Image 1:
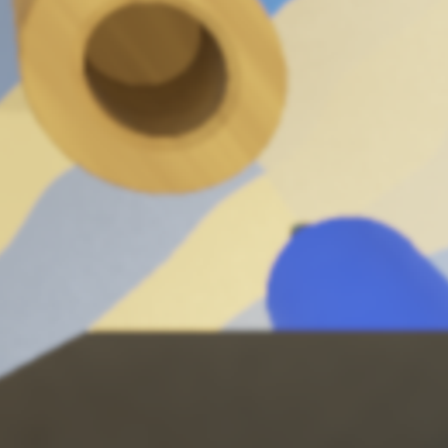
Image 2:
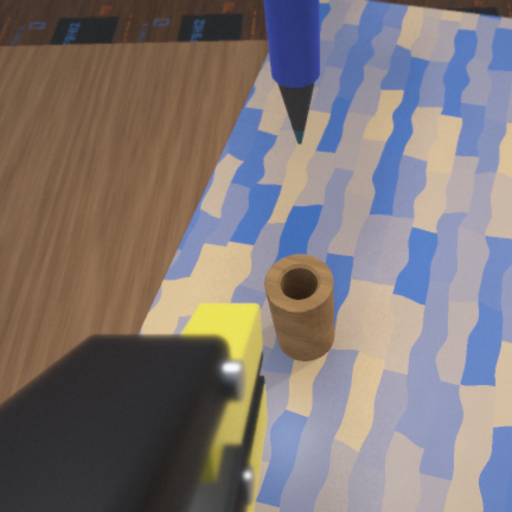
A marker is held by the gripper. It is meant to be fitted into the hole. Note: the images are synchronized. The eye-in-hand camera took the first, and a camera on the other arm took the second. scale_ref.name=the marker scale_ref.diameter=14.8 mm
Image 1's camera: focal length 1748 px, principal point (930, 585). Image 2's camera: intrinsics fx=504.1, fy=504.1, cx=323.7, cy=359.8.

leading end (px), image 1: (298, 229)
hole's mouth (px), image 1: (157, 73)
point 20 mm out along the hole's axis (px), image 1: (170, 102)
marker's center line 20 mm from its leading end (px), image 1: (338, 280)
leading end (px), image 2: (299, 142)
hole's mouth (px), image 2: (298, 281)
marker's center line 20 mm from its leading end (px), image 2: (296, 88)
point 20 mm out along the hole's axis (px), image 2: (295, 256)
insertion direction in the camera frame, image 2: [0.03, 0.42, 0.91]
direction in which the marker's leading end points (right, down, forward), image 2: [0.00, 0.46, 0.89]
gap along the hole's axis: 80.1 mm
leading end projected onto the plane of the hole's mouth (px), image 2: (311, 275)
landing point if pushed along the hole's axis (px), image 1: (213, 79)
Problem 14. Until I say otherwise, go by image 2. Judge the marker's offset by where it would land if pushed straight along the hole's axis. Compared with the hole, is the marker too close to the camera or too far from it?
Too far
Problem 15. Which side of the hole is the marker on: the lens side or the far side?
the far side
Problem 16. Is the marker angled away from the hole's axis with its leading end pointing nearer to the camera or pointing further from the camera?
nearer
